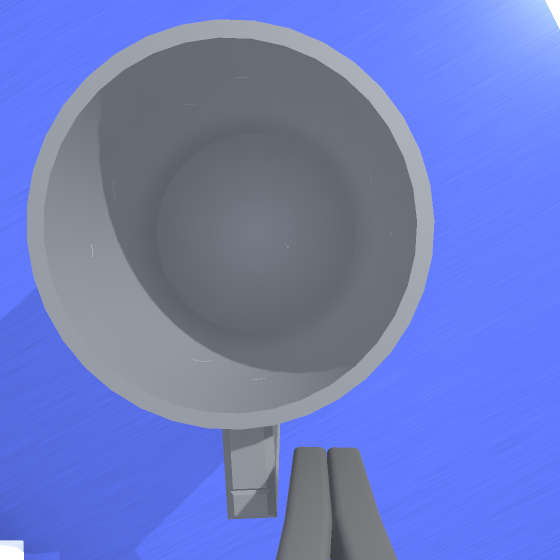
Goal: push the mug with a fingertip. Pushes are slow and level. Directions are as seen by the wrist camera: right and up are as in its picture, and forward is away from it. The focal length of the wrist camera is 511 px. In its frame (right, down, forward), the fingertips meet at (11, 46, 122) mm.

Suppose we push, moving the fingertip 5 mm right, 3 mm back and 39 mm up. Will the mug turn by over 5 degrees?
Yes
